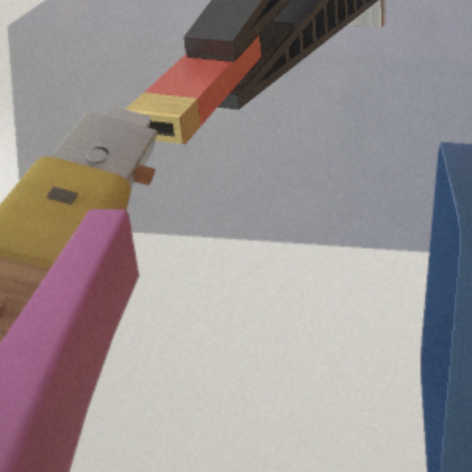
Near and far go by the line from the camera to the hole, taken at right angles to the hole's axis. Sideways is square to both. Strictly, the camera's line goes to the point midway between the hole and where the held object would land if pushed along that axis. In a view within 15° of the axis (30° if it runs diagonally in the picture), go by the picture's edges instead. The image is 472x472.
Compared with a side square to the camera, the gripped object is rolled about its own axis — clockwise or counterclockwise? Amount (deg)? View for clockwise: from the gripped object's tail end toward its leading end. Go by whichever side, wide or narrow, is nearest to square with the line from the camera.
counterclockwise, 17°
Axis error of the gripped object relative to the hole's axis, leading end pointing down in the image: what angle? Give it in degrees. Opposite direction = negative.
-8
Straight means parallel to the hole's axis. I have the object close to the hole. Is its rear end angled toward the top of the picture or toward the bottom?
Bottom
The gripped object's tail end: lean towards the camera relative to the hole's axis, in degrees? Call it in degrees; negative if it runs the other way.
7
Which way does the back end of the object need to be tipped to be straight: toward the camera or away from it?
The back end needs to be tipped away from the camera.
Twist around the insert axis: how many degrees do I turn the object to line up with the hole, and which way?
19°, counterclockwise
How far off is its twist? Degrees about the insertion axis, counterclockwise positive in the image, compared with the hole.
-19
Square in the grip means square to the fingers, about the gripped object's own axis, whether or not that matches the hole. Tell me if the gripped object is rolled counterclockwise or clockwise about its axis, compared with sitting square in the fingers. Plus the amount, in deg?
clockwise, 19°
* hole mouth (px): [154, 127]
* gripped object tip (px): [131, 115]
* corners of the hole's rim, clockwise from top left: [136, 120], [171, 124], [173, 135], [137, 130]
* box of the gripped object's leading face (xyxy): [112, 105, 151, 124]
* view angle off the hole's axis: 45°
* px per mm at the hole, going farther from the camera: 3.9
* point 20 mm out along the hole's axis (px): [91, 193]
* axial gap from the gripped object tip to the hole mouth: 5.5 mm
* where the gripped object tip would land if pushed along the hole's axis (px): [148, 99]
